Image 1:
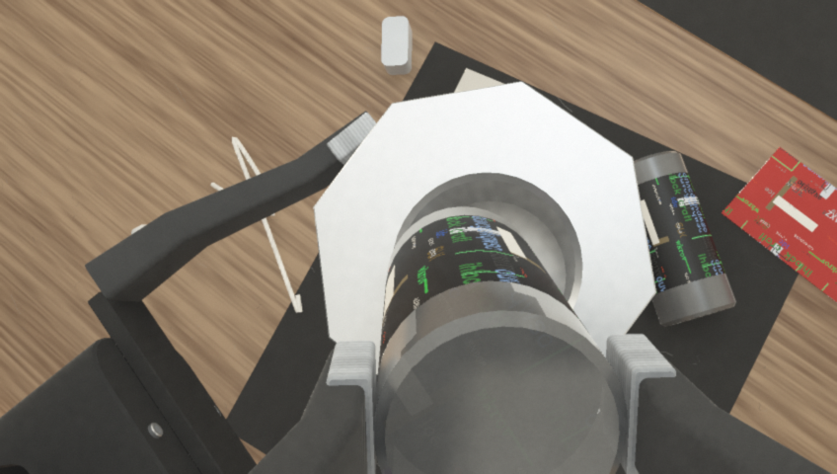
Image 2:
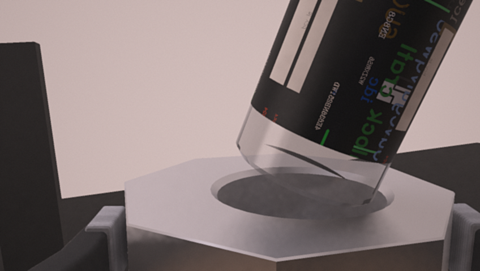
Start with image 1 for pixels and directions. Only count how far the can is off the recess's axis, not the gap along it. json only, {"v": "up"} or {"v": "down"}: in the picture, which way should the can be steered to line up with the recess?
{"v": "up"}
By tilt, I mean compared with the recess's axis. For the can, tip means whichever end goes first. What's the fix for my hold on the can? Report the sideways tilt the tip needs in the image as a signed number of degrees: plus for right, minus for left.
7.6°
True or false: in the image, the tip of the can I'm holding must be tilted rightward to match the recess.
True
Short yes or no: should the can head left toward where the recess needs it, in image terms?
No
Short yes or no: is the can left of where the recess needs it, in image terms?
Yes
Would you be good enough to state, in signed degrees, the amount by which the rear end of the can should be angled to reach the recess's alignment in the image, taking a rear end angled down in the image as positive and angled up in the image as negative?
-19.9°
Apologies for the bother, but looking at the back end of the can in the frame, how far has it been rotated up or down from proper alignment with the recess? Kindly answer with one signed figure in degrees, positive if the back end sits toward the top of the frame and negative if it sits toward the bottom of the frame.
-19.9°
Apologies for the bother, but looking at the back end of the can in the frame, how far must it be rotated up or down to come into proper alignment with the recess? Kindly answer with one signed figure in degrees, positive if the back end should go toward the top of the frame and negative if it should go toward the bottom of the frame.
+19.9°
